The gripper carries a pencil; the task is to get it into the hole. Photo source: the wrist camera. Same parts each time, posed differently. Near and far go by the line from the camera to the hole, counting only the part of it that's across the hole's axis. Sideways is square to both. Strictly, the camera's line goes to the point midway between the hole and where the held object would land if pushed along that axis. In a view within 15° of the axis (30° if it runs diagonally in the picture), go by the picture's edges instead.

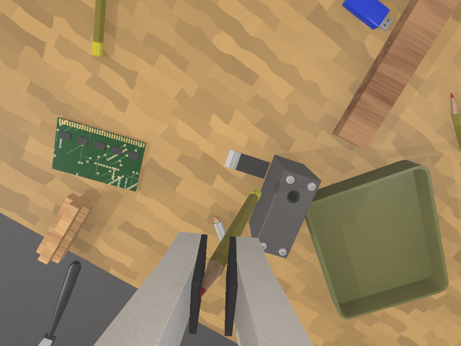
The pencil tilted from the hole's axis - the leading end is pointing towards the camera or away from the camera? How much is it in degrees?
Away, 8 degrees
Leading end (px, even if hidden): [256, 192]
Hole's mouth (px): [294, 197]
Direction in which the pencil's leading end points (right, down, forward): [0.27, -0.26, 0.93]

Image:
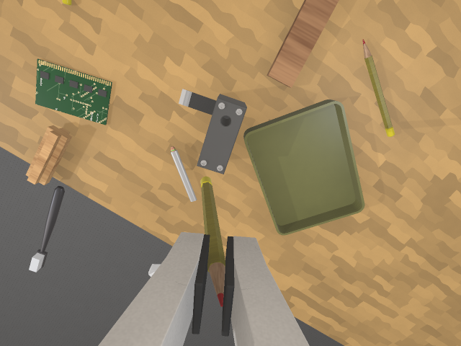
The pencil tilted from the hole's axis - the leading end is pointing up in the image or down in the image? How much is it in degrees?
Up, 1 degree
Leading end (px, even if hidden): [205, 180]
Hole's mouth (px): [226, 121]
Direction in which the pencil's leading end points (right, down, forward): [-0.14, -0.37, 0.92]

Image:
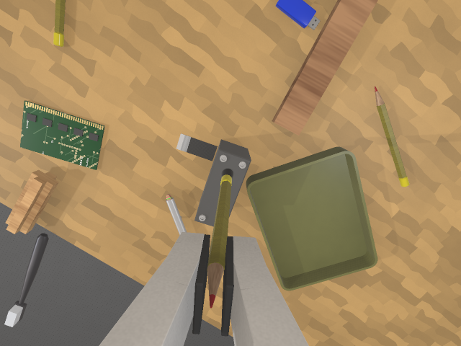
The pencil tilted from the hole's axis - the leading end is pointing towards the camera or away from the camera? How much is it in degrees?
Towards, 5 degrees
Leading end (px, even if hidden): [226, 179]
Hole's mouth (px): [227, 174]
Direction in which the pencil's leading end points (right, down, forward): [0.04, -0.38, 0.92]
